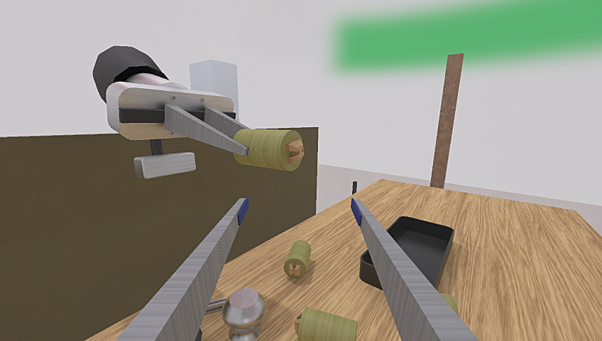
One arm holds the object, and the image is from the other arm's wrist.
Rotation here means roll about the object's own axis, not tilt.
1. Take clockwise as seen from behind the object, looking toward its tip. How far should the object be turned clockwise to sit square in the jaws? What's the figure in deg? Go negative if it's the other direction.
-11.6

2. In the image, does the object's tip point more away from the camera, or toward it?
toward
